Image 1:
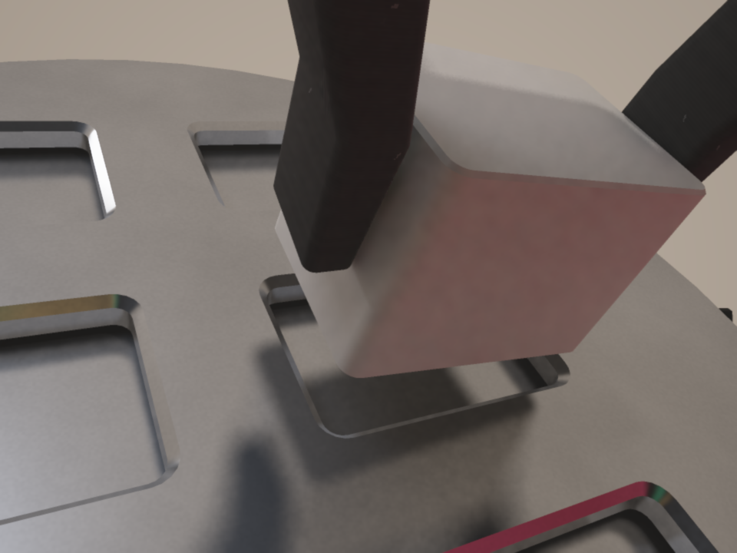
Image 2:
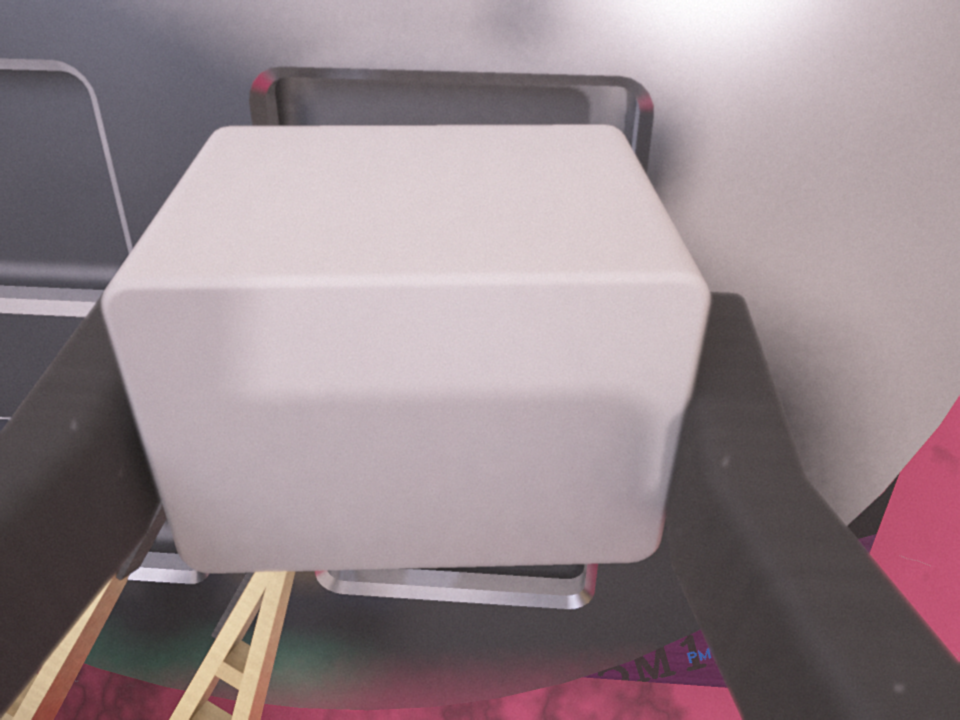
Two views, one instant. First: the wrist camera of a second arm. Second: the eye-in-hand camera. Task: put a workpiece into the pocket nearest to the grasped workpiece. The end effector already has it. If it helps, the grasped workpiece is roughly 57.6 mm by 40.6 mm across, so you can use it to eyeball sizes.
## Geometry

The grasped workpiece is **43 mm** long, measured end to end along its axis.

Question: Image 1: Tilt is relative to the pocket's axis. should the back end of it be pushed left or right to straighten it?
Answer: left

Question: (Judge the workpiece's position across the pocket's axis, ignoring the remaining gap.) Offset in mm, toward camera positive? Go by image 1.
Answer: 3 mm

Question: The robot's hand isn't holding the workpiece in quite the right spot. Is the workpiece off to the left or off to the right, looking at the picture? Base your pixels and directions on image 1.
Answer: It's off to the left.

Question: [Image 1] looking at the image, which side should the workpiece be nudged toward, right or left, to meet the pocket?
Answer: right
